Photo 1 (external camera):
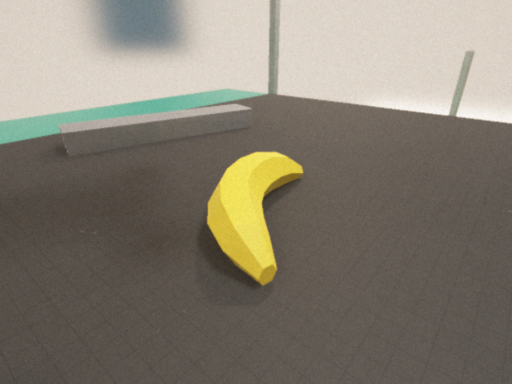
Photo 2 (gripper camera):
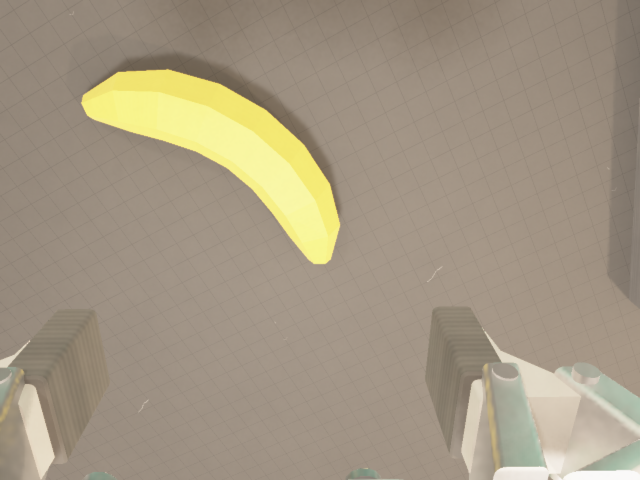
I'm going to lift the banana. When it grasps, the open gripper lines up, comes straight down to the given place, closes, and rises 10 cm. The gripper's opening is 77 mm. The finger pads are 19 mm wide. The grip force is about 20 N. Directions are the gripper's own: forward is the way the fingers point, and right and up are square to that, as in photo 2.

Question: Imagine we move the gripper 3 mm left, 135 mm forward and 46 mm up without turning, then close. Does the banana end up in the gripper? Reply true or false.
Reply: false

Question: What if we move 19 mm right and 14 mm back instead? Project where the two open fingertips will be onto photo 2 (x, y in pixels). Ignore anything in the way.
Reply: (171, 386) and (532, 383)

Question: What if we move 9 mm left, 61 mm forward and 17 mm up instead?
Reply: (136, 198) and (365, 198)

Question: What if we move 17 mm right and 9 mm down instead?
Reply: (182, 377) and (494, 374)

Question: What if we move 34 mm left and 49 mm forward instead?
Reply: (56, 258) and (292, 257)

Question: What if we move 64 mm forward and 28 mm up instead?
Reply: (162, 162) and (393, 162)

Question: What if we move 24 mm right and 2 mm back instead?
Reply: (203, 351) and (529, 348)

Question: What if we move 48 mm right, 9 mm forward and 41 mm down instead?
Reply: (307, 447) and (572, 444)

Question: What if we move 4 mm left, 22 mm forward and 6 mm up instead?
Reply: (116, 281) and (397, 280)
